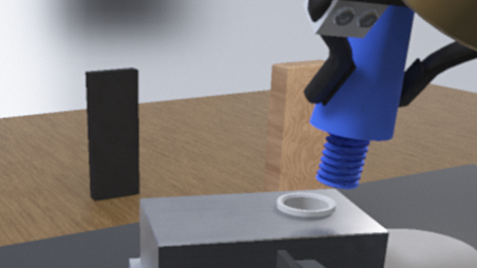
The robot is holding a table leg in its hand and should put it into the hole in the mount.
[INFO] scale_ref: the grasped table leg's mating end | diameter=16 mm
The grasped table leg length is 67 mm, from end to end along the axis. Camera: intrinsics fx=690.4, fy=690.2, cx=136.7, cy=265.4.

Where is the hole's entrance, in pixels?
(306, 201)

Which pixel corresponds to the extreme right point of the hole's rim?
(329, 203)

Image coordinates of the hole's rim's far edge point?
(307, 194)

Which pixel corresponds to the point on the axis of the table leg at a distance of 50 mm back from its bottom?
(373, 42)

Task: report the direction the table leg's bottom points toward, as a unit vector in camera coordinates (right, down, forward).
[-0.12, 0.89, 0.44]

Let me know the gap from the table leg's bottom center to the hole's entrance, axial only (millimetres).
9.7 mm

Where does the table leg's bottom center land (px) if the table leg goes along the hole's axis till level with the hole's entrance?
(333, 207)

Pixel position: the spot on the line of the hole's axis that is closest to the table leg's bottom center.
(308, 177)

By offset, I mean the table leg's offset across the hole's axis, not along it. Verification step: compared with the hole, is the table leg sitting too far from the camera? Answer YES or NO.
NO

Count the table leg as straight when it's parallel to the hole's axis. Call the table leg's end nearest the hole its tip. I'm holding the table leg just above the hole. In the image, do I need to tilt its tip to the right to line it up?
Yes

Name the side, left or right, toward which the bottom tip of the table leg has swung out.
left

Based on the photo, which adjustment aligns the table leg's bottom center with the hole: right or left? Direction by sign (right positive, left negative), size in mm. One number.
-10.2

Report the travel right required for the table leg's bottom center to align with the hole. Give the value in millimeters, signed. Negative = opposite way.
-10.2
